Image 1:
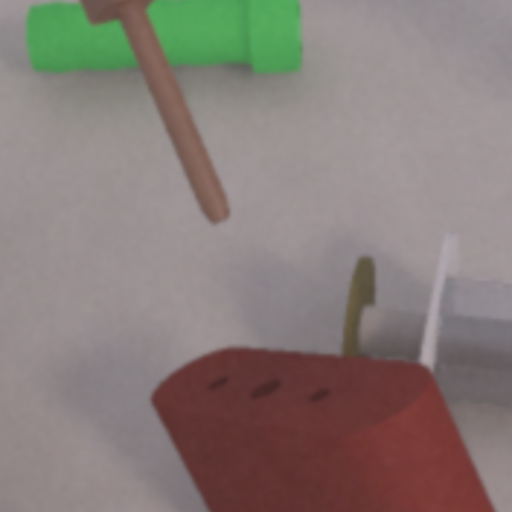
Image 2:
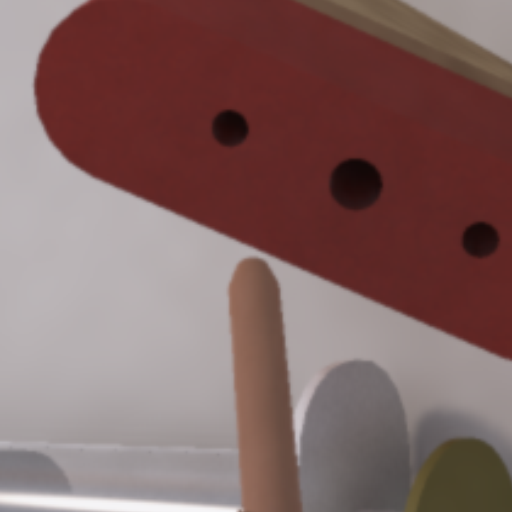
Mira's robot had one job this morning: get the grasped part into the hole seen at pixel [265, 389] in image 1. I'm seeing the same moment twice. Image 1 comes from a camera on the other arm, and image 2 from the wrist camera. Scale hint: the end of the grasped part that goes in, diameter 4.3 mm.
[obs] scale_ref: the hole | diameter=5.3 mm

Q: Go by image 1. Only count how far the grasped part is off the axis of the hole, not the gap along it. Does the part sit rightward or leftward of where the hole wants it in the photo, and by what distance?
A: Rightward, 5.3 mm
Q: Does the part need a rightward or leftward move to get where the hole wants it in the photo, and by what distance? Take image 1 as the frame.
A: Leftward, 5.3 mm
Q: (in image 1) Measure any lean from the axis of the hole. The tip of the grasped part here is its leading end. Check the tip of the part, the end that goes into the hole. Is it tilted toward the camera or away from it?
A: Toward the camera
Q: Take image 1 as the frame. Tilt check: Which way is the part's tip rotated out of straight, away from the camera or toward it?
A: The tip is rotated 21° toward the camera.
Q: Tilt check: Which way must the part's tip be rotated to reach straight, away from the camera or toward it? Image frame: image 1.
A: The tip must be rotated 21° away from the camera.
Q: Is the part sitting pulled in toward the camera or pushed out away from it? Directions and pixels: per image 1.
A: Pulled in toward the camera, 3.8 mm.
